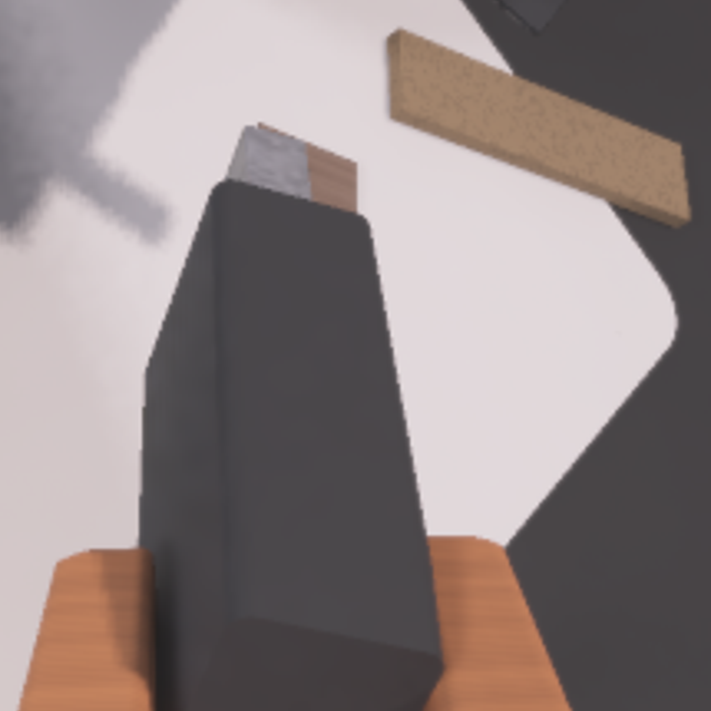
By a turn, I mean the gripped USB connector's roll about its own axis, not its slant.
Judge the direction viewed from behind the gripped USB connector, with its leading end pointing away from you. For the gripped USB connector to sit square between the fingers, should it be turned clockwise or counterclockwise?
Counterclockwise
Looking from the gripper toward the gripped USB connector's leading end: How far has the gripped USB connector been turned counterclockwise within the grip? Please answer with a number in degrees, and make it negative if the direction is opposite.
-19
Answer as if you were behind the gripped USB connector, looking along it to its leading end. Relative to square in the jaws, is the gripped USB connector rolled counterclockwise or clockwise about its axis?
Clockwise
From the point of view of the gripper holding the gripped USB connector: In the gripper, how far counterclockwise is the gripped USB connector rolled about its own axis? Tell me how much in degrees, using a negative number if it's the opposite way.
-19
